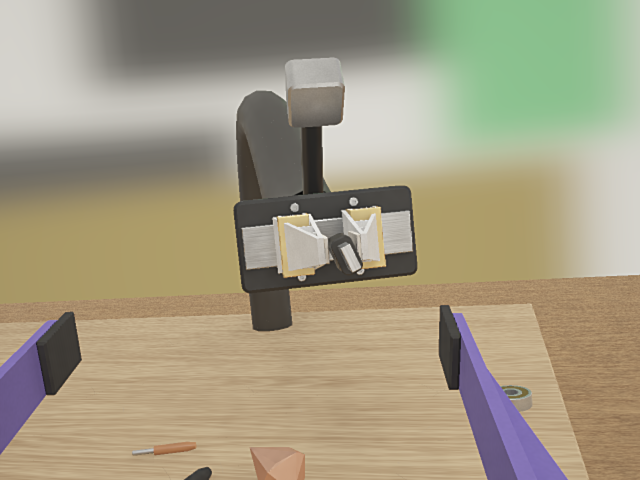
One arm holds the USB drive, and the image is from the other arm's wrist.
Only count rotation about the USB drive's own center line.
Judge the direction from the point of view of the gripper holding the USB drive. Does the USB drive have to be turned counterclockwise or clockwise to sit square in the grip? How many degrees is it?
counterclockwise, 20°
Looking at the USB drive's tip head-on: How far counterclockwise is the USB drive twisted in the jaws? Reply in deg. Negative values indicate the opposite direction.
20
